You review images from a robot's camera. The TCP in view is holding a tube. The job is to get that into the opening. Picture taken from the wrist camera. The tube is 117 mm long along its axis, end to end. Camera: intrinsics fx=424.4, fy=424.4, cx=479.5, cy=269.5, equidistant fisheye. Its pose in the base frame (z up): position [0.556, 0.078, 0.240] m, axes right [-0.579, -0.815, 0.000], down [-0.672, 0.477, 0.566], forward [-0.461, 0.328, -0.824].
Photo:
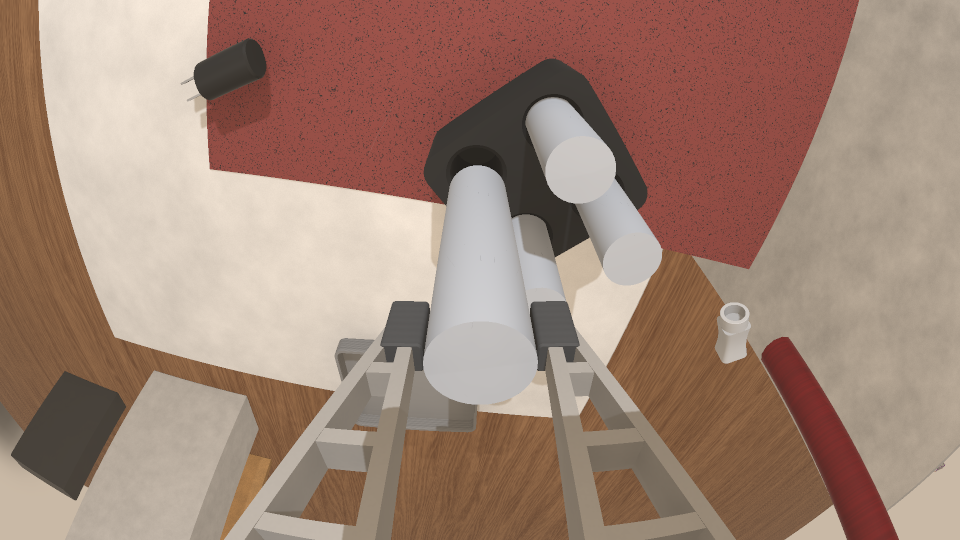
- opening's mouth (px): (476, 173)
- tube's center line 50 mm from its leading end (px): (478, 238)
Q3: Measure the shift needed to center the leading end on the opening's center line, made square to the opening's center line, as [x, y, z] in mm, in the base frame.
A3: [0.2, 0.6, 0.0]
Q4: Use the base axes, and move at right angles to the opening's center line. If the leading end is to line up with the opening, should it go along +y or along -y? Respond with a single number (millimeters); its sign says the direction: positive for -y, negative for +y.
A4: -1
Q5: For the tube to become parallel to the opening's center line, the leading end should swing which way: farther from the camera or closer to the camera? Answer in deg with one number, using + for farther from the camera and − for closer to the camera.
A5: -4
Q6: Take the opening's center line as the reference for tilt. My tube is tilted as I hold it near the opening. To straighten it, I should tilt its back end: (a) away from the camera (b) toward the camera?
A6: a
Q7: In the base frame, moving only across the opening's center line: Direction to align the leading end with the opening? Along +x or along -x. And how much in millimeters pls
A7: 0 mm
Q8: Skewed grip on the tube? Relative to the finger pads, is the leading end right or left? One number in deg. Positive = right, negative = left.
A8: -1
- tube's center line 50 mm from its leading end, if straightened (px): (476, 247)
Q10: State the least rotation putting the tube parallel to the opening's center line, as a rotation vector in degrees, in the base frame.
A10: [-3, -3, 0]
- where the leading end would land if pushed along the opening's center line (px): (477, 173)
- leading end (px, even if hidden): (477, 191)
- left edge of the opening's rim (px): (449, 173)
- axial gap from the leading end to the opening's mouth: 23 mm
